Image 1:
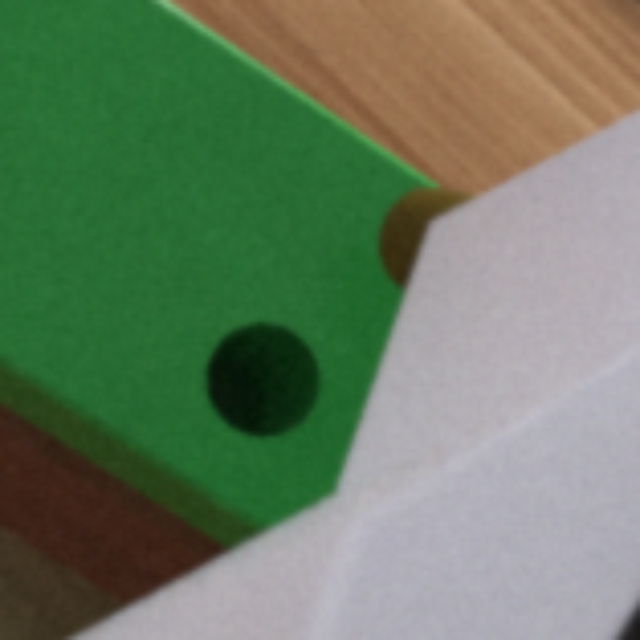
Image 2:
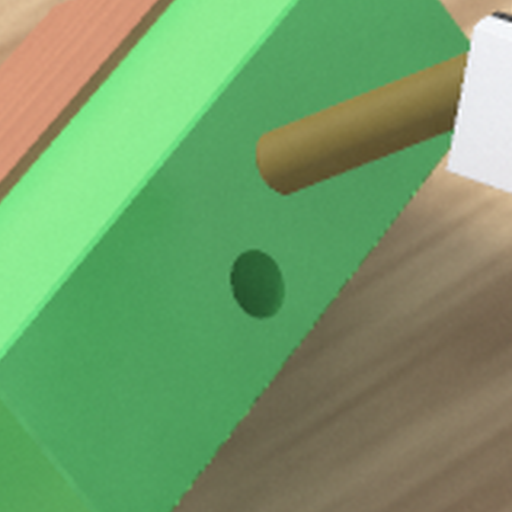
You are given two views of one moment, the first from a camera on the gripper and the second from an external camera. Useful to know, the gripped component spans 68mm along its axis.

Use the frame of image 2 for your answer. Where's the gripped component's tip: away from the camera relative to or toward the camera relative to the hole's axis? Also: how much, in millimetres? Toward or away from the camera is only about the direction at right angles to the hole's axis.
Toward, 3 mm

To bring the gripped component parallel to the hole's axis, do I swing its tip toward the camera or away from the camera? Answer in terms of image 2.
Away

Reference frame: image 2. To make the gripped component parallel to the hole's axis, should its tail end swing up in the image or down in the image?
Down

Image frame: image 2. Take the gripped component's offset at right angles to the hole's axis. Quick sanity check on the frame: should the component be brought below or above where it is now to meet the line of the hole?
Below

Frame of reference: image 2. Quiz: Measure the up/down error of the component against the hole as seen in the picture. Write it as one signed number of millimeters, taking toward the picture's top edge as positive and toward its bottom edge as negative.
+13 mm
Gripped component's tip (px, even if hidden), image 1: (424, 240)
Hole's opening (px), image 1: (263, 379)
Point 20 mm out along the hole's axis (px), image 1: (307, 356)
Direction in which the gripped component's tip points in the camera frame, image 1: [-0.45, -0.17, 0.88]
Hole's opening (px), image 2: (257, 284)
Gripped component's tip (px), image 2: (270, 166)
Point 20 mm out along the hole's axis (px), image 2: (369, 252)
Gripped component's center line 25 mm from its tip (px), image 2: (449, 95)
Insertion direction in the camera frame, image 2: [-0.61, 0.25, 0.75]
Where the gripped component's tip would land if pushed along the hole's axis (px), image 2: (208, 186)
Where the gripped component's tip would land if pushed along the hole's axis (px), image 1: (392, 260)
